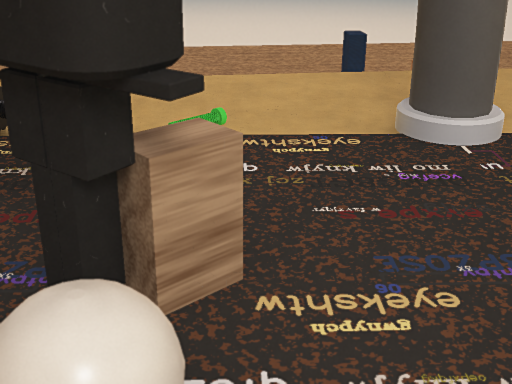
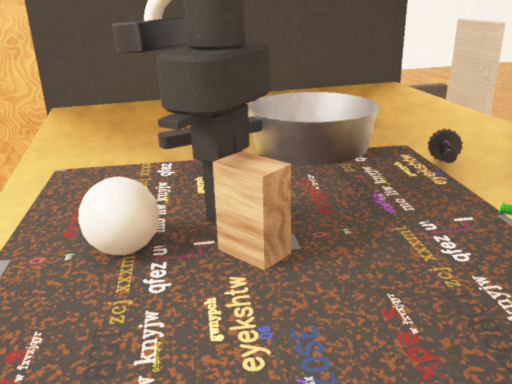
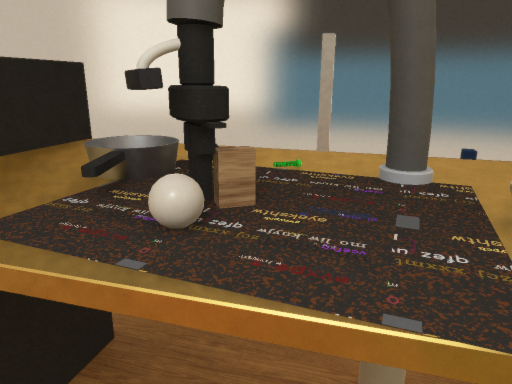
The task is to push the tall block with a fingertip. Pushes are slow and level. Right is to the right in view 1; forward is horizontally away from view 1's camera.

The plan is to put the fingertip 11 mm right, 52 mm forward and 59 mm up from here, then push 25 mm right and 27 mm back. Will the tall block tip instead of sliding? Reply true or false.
true
